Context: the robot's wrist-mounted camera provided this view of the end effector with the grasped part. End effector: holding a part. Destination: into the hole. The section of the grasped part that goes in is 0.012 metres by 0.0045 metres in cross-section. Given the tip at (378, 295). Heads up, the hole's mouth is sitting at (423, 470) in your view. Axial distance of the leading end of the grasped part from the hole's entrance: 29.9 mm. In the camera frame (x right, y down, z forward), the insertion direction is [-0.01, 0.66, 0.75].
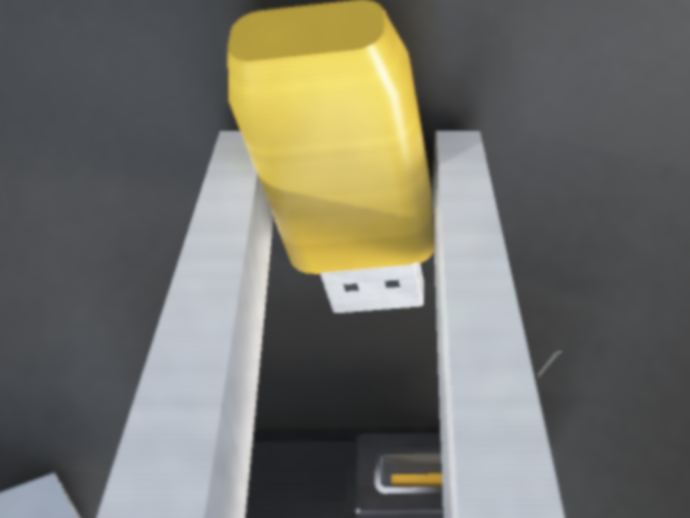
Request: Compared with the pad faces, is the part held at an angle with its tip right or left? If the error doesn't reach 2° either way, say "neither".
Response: right

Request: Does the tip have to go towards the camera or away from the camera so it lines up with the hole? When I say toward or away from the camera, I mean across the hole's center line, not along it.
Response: towards

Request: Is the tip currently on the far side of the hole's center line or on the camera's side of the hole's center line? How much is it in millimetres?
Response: far side, 10.8 mm

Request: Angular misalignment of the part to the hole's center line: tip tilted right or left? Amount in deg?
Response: right, 8°

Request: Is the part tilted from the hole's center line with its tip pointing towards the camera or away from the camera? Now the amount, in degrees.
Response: away, 1°

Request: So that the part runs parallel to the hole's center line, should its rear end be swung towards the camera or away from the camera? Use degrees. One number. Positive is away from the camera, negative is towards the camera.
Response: 1
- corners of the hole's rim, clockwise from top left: (381, 454), (464, 453), (466, 487), (380, 487)
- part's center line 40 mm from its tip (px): (318, 74)
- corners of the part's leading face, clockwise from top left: (335, 285), (422, 278), (423, 306), (333, 313)
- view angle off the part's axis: 35°
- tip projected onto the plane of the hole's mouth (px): (380, 405)
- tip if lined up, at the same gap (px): (429, 367)
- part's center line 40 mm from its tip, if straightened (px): (373, 66)
